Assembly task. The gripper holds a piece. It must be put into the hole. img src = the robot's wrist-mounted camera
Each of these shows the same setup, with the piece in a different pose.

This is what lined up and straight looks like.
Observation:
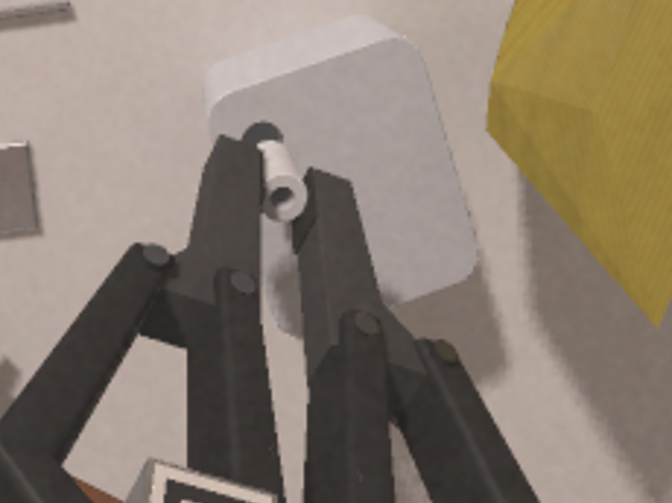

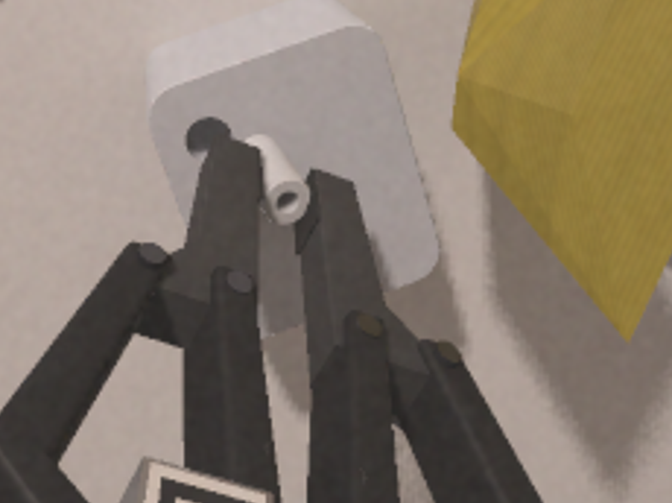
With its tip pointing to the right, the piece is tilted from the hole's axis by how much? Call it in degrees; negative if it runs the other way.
-7
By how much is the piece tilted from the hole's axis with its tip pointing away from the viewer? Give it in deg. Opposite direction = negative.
-6
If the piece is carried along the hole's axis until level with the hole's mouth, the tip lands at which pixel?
[256, 154]
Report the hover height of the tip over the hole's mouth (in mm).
1 mm

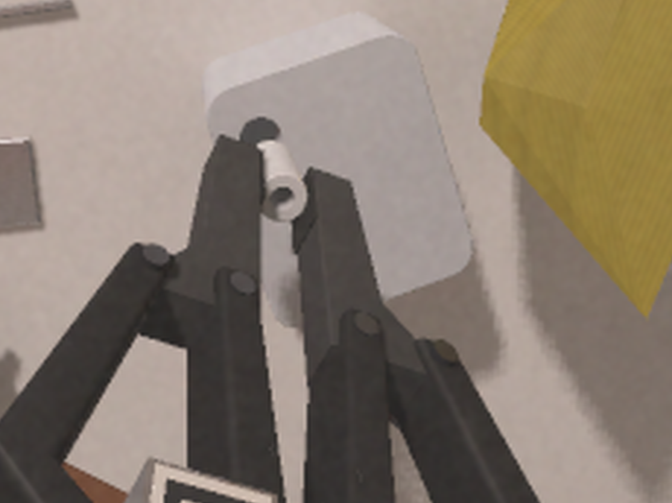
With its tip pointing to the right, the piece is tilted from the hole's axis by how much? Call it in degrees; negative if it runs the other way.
0
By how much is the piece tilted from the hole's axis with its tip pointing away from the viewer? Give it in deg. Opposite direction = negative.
0
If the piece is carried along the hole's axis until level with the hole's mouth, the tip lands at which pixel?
[260, 137]
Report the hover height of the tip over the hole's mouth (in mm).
19 mm
